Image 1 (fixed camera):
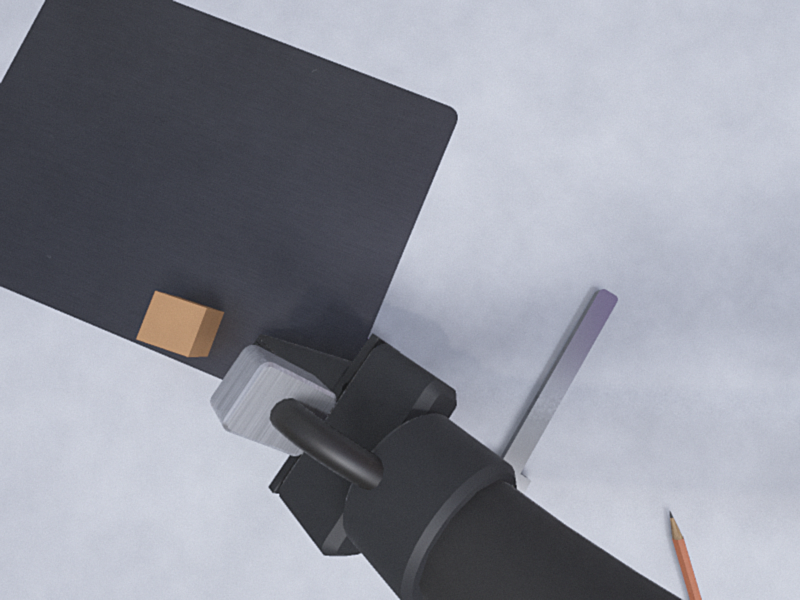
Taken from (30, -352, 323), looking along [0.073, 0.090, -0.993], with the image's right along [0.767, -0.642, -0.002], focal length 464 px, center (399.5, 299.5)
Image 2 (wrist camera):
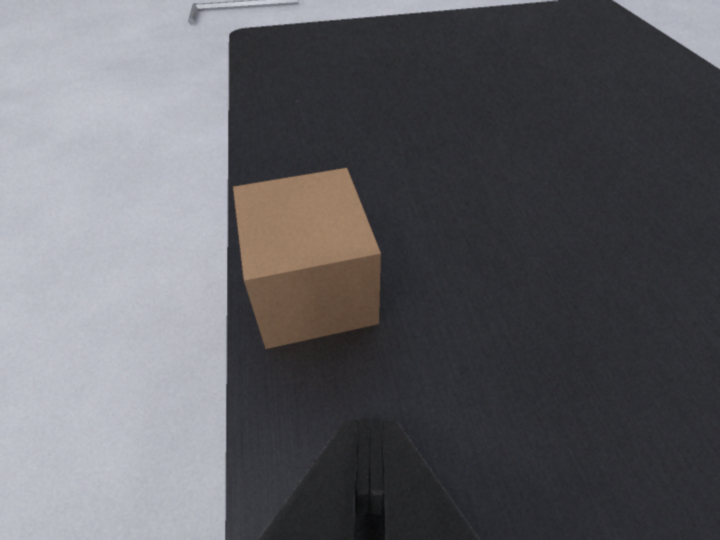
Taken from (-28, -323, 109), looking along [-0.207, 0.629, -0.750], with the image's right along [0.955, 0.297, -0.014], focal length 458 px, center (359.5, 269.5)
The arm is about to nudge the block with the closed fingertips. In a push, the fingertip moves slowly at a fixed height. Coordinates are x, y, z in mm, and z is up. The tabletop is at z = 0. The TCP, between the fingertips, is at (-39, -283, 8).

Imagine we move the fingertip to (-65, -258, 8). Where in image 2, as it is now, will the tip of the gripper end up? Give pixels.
(305, 311)

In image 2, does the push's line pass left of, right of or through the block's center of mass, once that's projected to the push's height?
Left of it

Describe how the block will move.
It slides, and turns clockwise by about 10° (seen from above).
